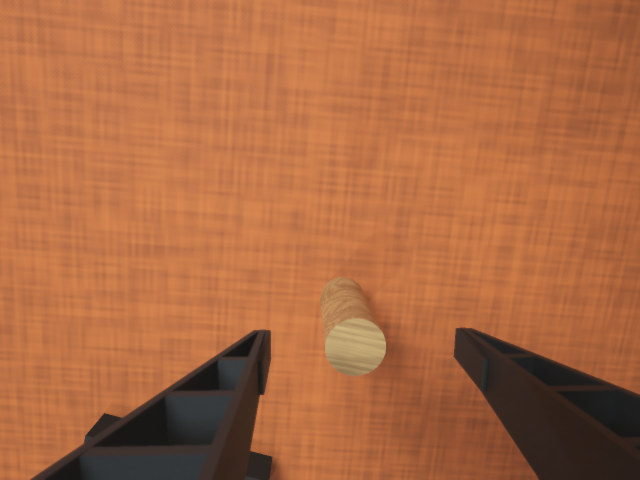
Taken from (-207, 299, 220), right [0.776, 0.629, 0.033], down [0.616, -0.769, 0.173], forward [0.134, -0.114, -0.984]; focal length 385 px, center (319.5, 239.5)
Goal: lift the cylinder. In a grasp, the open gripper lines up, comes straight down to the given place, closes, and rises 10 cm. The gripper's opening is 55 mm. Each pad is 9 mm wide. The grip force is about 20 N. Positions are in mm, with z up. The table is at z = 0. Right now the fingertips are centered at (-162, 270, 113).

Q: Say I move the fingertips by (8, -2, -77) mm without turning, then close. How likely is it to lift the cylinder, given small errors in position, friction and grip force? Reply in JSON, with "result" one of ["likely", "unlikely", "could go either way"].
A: {"result": "unlikely"}

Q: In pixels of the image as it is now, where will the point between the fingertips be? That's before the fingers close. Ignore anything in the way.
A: (351, 288)

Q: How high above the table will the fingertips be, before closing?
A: 36 mm
